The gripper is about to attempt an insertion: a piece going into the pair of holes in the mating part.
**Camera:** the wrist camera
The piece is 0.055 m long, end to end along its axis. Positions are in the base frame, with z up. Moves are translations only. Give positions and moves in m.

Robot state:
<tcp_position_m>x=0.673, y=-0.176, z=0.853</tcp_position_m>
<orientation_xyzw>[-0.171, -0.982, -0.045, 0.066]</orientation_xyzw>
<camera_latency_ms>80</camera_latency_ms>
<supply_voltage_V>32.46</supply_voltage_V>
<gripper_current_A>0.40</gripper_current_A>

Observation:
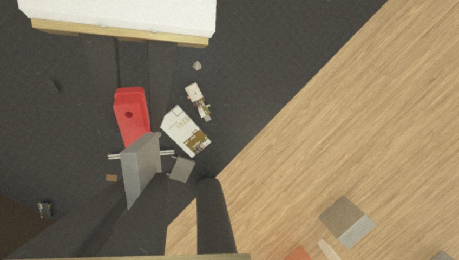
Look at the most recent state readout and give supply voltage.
32.46 V
